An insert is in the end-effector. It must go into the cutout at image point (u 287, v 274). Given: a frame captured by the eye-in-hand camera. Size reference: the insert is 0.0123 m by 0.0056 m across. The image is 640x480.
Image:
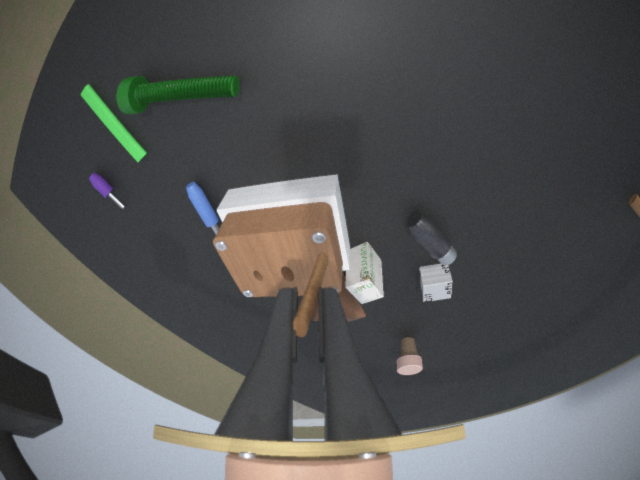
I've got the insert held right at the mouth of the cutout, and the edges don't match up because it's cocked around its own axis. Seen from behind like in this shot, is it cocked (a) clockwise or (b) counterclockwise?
a
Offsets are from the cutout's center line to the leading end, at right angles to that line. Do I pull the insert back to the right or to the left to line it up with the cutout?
left
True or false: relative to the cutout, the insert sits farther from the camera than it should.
False
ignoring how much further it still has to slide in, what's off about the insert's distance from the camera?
it's too close
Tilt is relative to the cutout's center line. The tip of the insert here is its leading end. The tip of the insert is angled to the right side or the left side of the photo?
It is angled to the right side.
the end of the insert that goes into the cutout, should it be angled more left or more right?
left
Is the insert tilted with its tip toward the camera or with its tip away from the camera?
It's tilted 10.1° with its tip away from the camera.
